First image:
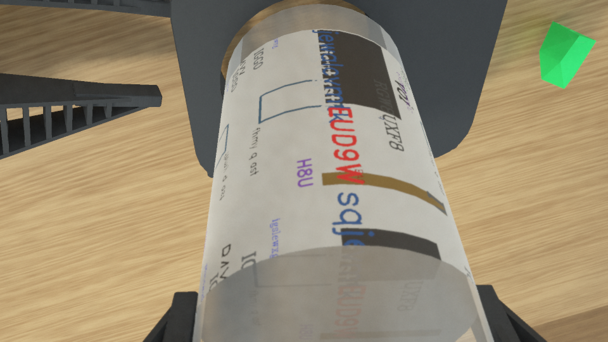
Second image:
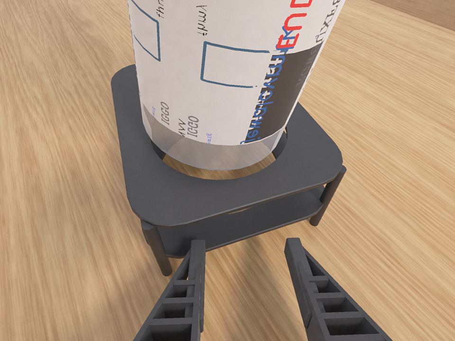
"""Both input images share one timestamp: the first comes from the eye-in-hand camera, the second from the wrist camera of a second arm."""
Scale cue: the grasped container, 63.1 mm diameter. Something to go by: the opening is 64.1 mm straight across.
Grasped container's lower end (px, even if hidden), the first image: [314, 83]
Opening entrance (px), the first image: [306, 81]
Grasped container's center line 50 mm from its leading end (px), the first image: [324, 186]
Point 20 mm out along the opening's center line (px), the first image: [317, 110]
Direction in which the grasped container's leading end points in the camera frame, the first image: [-0.04, -0.72, 0.69]
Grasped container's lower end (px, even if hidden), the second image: [213, 116]
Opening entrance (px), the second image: [219, 127]
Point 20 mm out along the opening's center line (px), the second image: [218, 90]
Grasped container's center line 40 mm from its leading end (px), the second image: [227, 31]
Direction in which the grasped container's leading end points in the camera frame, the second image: [-0.16, 0.57, 0.81]
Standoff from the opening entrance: 5 mm
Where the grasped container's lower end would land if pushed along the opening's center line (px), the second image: [214, 125]
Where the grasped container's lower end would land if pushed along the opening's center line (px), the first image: [311, 76]

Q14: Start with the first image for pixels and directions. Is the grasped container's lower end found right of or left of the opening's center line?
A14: Right

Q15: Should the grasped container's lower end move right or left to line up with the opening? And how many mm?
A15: Left, 2 mm

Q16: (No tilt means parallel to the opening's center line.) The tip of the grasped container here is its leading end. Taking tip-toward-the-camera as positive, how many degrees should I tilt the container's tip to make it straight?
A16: -3 degrees

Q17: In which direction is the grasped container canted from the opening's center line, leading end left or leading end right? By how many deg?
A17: Right, 10 degrees

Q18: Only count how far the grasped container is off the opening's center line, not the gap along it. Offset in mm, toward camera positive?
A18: 1 mm

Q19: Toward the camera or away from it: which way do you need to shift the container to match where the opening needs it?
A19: Away

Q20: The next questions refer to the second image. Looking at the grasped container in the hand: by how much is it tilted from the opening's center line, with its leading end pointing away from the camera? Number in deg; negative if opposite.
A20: 6

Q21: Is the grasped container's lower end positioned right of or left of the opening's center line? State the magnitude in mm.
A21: Left, 2 mm

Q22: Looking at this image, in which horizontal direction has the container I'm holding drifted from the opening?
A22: To the left.
